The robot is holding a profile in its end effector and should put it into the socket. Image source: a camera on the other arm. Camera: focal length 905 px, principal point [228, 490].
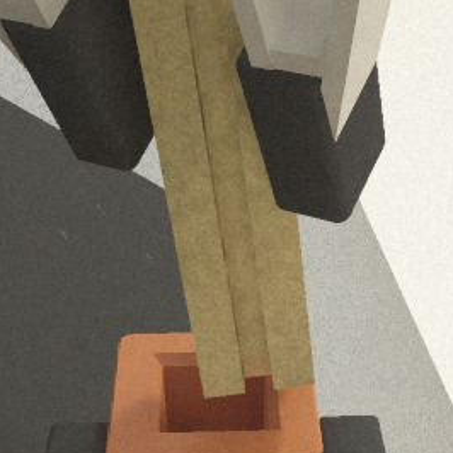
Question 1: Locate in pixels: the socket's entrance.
[213, 389]
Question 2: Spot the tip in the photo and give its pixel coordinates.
[258, 364]
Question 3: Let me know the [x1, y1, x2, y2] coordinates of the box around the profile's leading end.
[204, 333, 315, 398]
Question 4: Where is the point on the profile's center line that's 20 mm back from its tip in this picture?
[238, 227]
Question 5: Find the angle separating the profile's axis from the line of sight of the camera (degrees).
61.7
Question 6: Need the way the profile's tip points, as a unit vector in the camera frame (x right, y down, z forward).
[0.15, 0.80, 0.58]
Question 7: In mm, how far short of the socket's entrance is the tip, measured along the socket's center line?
4.4 mm
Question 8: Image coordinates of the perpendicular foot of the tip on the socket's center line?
[212, 365]
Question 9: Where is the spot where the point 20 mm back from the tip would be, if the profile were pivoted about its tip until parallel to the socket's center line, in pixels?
[259, 235]
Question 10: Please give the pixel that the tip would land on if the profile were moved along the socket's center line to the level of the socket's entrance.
[258, 388]
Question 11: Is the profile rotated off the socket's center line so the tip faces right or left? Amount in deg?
7.4 deg right
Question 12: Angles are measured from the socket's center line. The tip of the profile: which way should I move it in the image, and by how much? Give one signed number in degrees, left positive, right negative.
7.4°
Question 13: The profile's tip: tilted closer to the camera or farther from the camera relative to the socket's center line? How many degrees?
8.6 deg closer
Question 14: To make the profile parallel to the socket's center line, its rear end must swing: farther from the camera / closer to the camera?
Closer
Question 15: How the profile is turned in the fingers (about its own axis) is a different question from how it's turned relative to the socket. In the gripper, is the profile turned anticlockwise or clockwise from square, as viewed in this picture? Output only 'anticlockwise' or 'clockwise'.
anticlockwise
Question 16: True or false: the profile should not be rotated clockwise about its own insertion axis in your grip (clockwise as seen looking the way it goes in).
False
